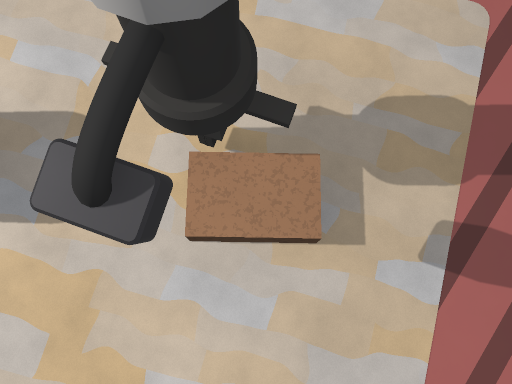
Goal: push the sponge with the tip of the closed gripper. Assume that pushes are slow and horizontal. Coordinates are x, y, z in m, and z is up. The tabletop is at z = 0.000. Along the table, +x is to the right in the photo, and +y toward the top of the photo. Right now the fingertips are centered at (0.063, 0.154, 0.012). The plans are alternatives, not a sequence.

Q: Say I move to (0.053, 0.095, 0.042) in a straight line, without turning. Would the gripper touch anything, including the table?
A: Yes.

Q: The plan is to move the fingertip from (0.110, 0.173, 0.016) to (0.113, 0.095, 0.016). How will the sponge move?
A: It slides, and turns clockwise by about 40° (seen from above).

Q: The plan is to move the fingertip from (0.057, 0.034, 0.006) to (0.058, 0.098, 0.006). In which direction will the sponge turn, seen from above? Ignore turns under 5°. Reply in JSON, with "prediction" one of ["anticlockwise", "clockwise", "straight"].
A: {"prediction": "clockwise"}

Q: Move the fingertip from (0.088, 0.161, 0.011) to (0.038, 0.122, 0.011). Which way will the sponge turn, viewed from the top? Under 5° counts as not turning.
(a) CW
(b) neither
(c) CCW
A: c

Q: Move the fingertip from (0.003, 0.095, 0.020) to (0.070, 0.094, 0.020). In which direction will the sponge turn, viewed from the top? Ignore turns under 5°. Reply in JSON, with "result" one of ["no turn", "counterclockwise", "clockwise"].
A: {"result": "counterclockwise"}

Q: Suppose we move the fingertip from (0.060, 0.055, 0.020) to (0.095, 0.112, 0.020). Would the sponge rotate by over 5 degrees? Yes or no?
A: Yes

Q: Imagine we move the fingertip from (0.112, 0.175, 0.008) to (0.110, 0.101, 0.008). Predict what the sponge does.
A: It slides, and turns clockwise by about 35° (seen from above).

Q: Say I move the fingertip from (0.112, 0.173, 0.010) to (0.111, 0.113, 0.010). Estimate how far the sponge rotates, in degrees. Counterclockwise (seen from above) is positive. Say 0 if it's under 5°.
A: -26

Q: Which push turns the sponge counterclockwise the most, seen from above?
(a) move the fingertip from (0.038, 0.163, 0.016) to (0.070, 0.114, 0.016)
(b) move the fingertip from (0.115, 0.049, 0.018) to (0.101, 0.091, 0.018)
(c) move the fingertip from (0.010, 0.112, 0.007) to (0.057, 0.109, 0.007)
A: (a)
